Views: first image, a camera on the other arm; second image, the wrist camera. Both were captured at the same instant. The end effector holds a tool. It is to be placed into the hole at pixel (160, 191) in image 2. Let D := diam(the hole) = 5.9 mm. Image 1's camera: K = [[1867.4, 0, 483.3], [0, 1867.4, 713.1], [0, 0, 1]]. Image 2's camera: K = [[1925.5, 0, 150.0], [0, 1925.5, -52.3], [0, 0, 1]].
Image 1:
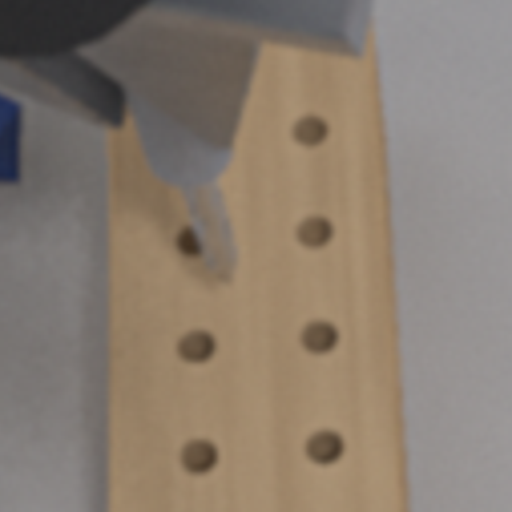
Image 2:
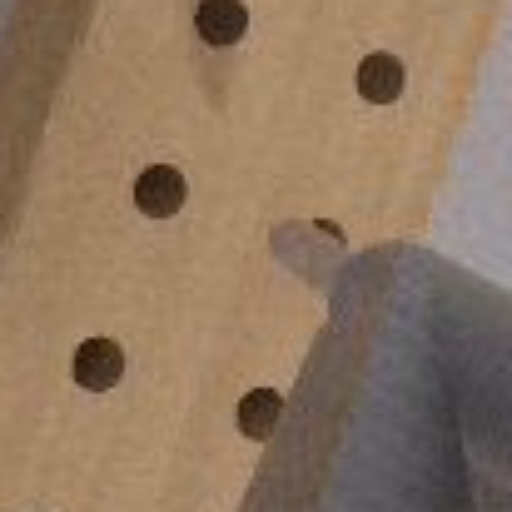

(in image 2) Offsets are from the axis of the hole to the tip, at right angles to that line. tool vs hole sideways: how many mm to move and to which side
7 mm, left
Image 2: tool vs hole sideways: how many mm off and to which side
7 mm, right
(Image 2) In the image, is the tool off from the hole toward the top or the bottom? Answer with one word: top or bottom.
bottom
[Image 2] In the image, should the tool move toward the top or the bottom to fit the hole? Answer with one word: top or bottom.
top
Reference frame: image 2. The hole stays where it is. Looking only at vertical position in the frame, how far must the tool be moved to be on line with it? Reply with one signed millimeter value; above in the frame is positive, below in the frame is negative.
+2 mm
